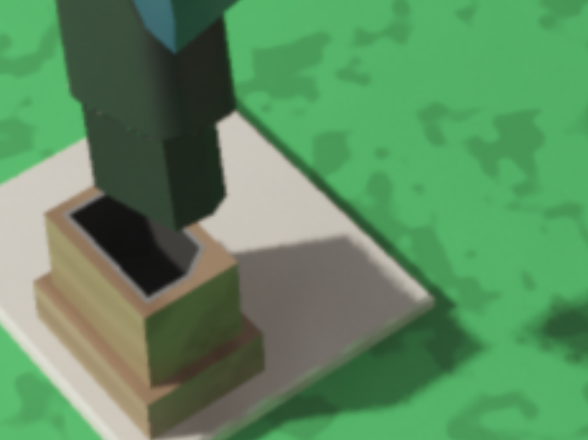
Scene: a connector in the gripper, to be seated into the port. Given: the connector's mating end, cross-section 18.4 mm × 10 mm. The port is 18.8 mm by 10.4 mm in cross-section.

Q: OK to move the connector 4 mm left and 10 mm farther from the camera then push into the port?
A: No. Tilt the connector's back end 3° right and 21° closer to the camera, pivoting on its bottom. Then make that move, and guide it straight in.
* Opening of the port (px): (139, 237)
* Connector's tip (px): (166, 196)
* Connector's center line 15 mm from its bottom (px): (150, 89)
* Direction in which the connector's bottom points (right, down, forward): [0.11, 0.94, 0.31]
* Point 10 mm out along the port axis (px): (134, 186)
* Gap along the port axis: 18 mm
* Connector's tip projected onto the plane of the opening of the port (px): (174, 290)
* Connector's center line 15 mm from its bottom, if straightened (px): (159, 113)
